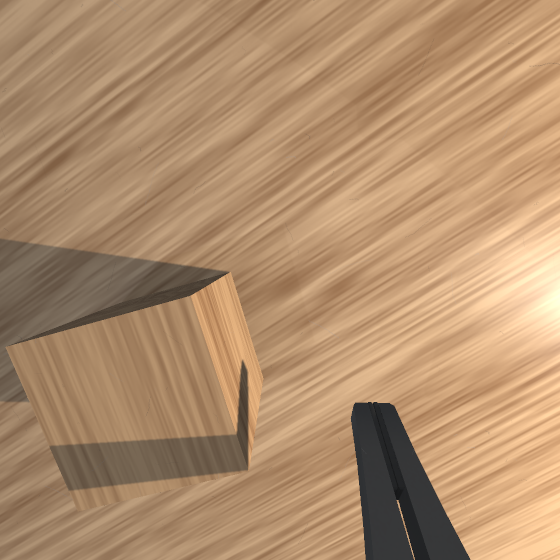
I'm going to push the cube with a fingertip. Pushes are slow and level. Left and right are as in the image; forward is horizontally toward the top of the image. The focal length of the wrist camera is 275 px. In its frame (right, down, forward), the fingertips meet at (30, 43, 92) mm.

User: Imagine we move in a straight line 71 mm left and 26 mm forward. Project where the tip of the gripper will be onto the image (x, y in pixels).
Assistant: (156, 331)

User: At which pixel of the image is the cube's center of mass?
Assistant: (169, 367)

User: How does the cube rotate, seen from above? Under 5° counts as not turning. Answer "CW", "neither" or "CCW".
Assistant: CCW
